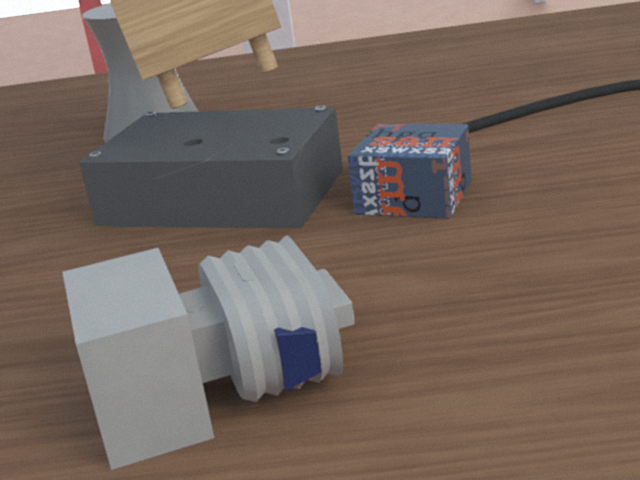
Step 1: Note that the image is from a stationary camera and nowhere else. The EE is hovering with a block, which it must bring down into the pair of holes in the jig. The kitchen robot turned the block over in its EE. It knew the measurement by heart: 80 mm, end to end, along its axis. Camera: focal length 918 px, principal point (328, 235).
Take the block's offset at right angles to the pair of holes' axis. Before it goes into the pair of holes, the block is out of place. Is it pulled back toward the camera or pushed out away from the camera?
Pulled back
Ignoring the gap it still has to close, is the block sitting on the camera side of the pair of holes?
Yes
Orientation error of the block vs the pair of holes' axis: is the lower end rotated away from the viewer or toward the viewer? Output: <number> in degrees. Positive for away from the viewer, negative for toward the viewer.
-6
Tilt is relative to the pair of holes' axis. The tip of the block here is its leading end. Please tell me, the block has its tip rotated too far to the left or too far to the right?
Too far to the right.
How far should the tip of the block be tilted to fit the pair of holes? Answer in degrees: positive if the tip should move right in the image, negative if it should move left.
-11°
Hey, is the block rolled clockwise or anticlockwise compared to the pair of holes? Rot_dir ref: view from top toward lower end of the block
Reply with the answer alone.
Anticlockwise
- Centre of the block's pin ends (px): (224, 87)
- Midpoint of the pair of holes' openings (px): (235, 141)
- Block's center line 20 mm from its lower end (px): (207, 42)
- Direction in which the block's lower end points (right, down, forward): [0.33, 0.88, 0.33]
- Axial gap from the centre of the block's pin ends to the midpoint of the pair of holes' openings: 25.8 mm
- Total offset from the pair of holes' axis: 5.1 mm
